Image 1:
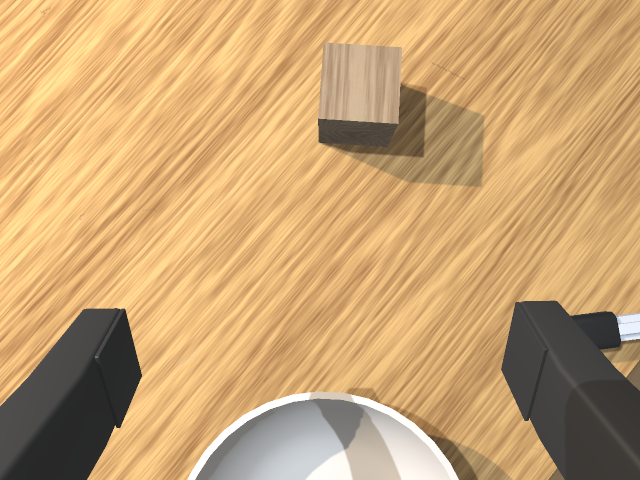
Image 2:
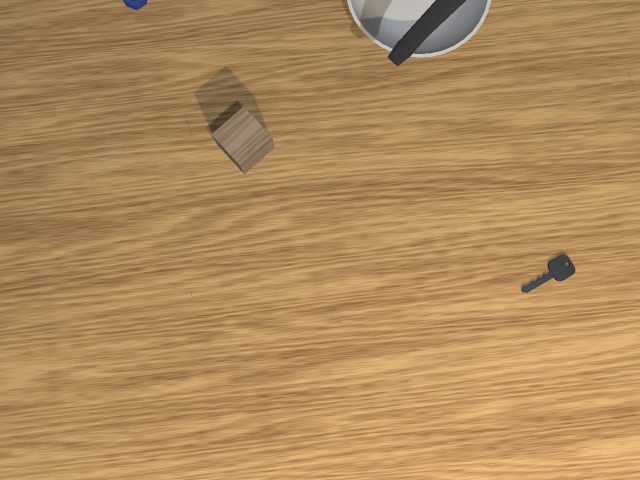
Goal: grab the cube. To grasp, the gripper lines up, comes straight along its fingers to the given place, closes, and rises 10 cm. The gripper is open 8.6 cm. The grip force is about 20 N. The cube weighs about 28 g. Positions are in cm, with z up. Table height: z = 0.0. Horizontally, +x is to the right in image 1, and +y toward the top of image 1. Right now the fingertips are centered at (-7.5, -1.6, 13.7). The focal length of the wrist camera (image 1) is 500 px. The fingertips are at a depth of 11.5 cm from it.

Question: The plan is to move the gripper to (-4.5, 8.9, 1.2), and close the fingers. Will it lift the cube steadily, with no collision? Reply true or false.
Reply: true

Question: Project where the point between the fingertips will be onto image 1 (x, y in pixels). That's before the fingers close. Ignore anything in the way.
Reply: (378, 105)

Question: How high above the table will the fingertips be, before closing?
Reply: 1.2 cm

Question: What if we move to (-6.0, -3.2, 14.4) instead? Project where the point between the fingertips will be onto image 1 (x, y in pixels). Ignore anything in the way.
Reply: (389, 419)

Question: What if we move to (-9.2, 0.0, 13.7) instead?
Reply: (247, 271)

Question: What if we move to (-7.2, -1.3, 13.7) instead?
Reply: (333, 329)

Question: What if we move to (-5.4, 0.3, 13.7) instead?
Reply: (410, 257)

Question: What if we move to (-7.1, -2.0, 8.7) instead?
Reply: (331, 338)

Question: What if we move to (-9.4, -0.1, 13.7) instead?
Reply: (238, 276)

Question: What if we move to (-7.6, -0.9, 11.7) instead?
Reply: (315, 307)

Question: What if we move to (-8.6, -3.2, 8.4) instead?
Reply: (285, 373)
